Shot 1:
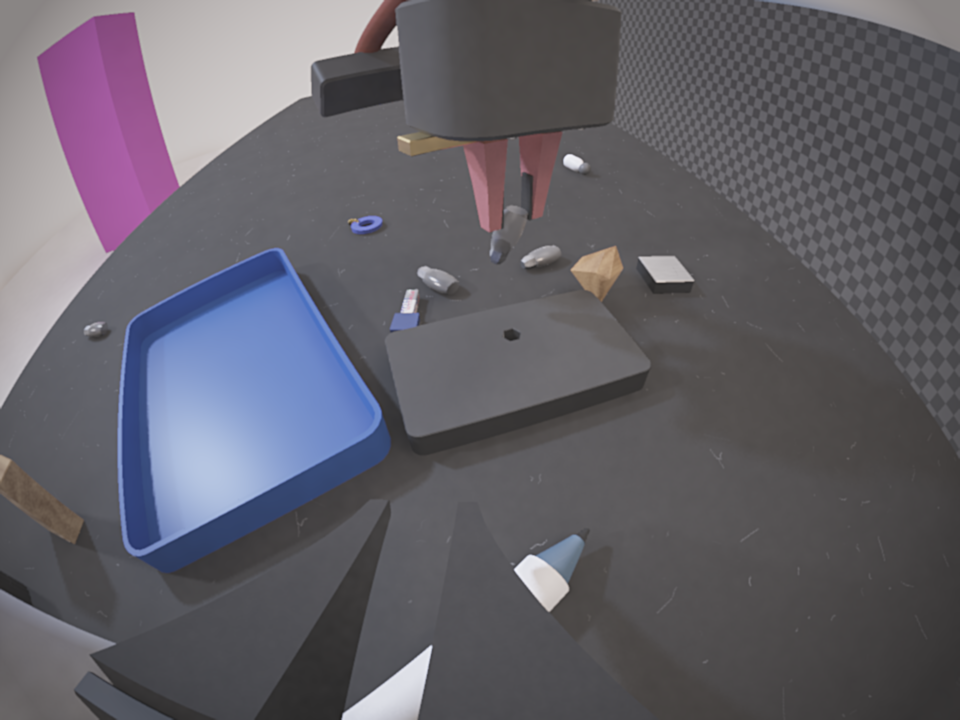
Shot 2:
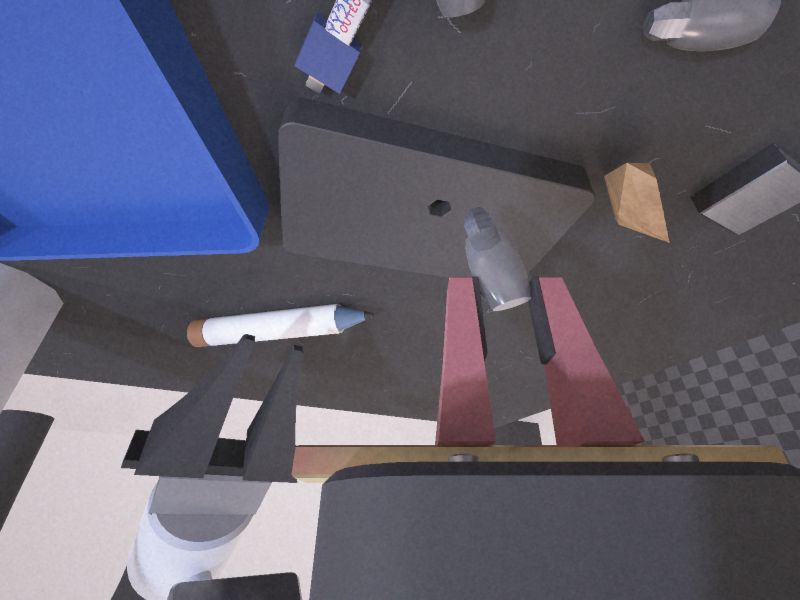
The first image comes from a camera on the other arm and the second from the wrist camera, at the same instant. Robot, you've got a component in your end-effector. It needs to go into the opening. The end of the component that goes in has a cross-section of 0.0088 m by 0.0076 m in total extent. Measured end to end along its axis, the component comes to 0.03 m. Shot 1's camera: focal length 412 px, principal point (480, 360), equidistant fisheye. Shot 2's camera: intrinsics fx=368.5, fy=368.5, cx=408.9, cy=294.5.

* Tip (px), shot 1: (495, 261)
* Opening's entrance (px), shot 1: (511, 334)
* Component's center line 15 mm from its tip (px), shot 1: (506, 236)
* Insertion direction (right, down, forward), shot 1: [0.03, 0.70, 0.71]
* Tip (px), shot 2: (474, 212)
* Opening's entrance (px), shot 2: (439, 208)
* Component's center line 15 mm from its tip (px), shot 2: (492, 256)
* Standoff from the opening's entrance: 26.4 mm
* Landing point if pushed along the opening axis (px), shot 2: (466, 155)
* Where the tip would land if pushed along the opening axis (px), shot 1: (495, 304)
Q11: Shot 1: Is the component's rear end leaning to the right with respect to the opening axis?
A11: Yes
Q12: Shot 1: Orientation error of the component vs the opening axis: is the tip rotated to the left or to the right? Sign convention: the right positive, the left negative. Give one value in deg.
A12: -20
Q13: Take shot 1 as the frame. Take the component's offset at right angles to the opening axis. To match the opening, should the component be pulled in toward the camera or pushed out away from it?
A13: Pulled in
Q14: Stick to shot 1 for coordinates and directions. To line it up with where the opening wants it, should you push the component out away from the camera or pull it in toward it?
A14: Pull in
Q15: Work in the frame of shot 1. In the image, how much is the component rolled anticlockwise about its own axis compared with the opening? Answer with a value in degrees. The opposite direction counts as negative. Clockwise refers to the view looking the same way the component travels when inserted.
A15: 15
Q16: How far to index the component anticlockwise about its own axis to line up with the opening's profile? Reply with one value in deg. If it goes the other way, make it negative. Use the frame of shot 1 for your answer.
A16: -15
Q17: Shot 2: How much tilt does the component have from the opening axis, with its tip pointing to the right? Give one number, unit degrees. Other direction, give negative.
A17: -14
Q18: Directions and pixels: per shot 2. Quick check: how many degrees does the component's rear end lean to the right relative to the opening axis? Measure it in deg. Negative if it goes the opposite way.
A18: 14
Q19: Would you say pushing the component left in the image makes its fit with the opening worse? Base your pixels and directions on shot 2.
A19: No
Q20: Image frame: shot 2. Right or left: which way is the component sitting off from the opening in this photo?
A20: right
